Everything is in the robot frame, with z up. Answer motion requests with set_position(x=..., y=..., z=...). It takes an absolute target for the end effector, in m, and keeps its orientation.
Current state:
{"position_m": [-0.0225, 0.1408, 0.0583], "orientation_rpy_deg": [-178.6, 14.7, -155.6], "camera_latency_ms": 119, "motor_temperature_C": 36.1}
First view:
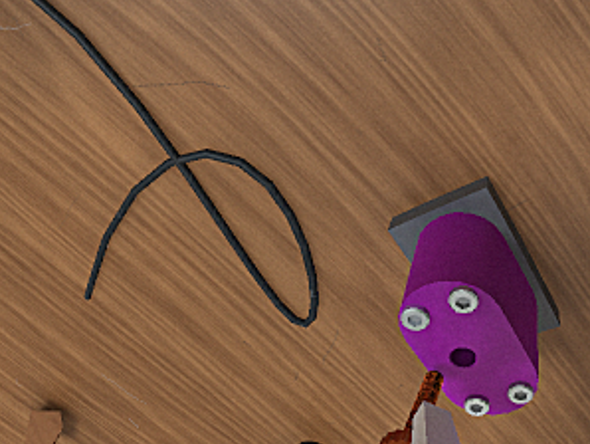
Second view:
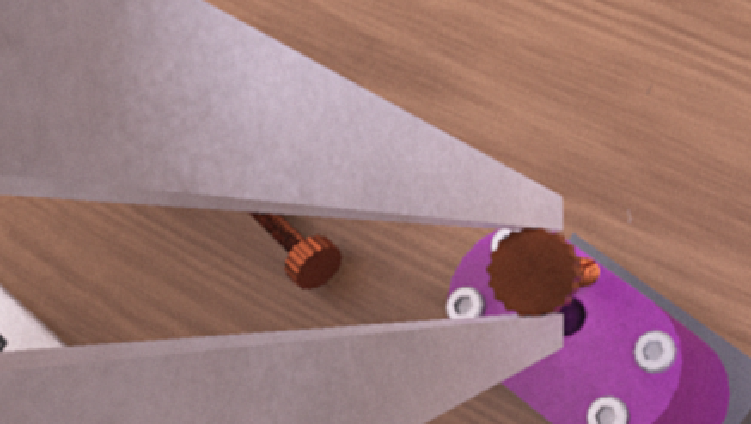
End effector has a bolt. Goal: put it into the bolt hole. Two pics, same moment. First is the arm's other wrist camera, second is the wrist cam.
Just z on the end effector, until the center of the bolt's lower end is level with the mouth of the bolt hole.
set_position(x=-0.0225, y=0.1408, z=0.0549)
